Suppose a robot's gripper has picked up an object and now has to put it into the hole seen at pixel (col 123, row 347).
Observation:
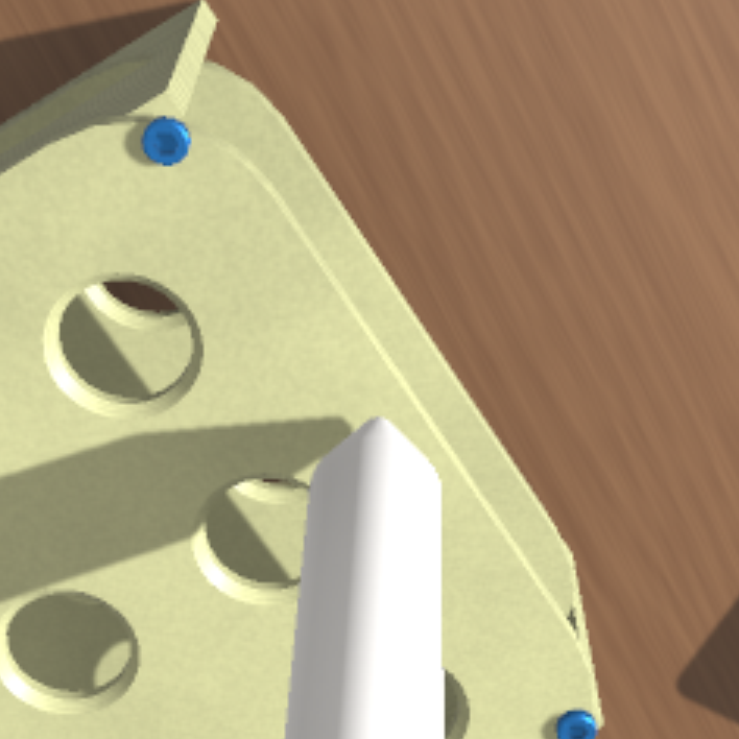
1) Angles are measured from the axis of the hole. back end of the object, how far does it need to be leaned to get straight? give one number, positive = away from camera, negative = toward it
-6°
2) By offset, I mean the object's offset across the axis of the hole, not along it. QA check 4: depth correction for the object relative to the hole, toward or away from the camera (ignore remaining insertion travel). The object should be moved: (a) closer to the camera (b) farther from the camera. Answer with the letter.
a
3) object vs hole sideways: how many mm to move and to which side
26.8 mm, left
